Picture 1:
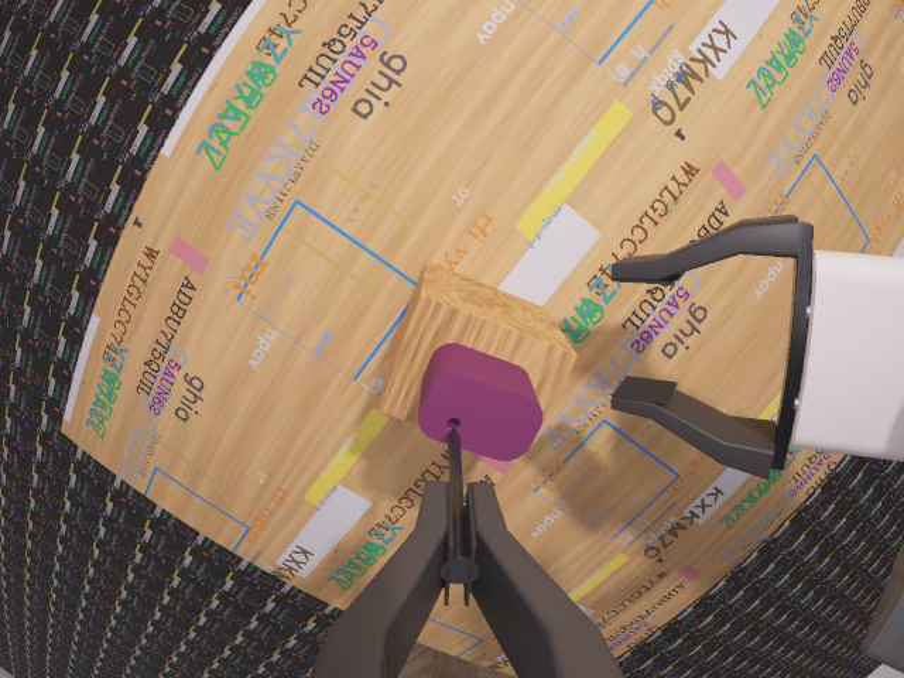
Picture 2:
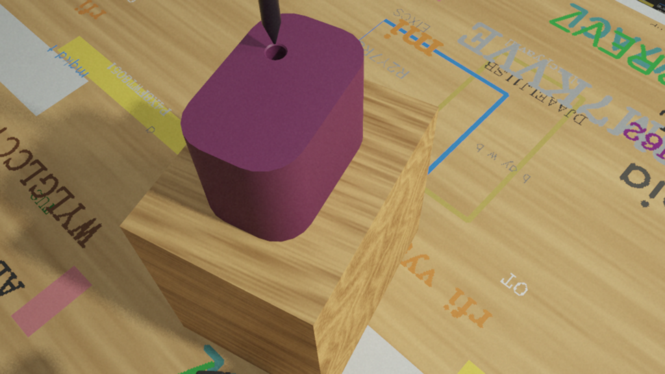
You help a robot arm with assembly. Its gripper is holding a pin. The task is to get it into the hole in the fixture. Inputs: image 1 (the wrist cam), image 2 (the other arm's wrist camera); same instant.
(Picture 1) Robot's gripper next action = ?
It's lined up and straight, so slide it straight in.
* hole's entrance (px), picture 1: (453, 424)
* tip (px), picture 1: (453, 427)
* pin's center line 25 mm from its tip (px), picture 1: (455, 470)
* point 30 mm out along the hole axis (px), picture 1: (455, 475)
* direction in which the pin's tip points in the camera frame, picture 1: [-0.01, -0.35, 0.94]
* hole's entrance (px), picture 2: (275, 51)
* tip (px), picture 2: (274, 43)
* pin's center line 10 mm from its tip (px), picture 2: (269, 6)
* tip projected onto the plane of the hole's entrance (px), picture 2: (275, 51)
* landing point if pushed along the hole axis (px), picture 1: (453, 424)
